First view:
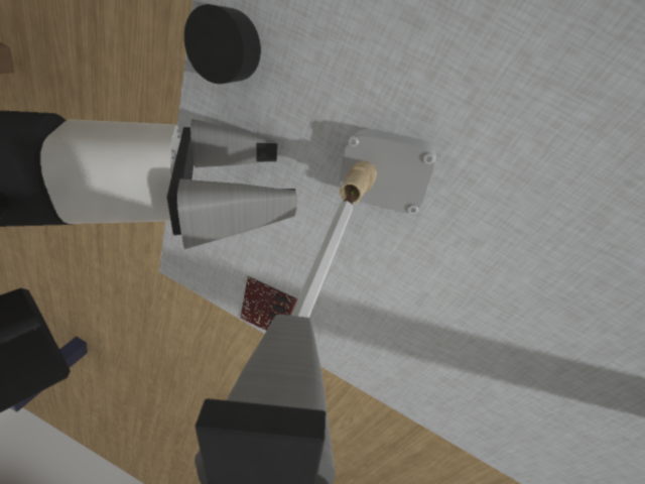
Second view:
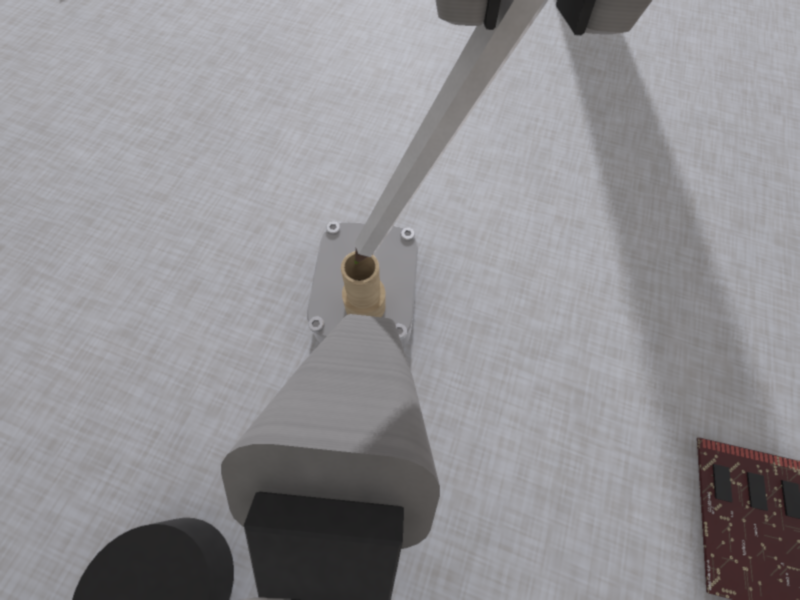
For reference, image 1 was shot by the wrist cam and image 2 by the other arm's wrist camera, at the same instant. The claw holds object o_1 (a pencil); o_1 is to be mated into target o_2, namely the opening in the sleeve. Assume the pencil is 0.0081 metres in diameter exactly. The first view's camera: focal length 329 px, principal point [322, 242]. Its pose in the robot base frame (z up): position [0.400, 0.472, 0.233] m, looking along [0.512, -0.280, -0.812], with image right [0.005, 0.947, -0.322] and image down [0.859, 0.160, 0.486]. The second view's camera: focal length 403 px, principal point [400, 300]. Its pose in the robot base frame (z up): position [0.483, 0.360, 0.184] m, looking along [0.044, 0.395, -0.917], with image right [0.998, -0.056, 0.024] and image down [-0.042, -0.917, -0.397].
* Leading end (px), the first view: [352, 191]
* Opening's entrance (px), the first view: [350, 193]
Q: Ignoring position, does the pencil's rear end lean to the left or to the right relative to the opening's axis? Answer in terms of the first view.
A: Left
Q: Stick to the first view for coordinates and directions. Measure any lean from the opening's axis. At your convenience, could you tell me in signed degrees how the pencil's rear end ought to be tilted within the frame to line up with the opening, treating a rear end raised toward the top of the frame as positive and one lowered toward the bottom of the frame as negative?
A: +20.1°
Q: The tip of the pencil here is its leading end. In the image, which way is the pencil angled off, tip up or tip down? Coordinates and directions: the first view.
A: Tip up
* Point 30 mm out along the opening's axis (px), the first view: [335, 214]
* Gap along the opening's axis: 0.3 mm
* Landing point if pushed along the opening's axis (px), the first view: [352, 191]
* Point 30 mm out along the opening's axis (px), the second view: [353, 218]
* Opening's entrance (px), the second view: [359, 266]
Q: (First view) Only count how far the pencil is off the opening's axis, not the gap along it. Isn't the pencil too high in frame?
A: Yes
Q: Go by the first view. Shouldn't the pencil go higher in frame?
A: No
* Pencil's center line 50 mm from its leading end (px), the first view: [325, 257]
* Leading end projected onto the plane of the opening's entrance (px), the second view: [355, 263]
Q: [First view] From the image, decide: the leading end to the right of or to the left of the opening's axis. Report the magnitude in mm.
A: Right, 1.5 mm
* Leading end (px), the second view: [355, 262]
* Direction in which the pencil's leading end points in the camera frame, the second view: [-0.37, 0.36, 0.86]
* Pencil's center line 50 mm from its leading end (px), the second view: [409, 176]
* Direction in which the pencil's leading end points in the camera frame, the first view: [0.33, -0.75, 0.58]
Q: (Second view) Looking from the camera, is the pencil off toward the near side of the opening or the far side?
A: Far side
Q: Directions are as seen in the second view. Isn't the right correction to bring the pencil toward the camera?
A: Yes
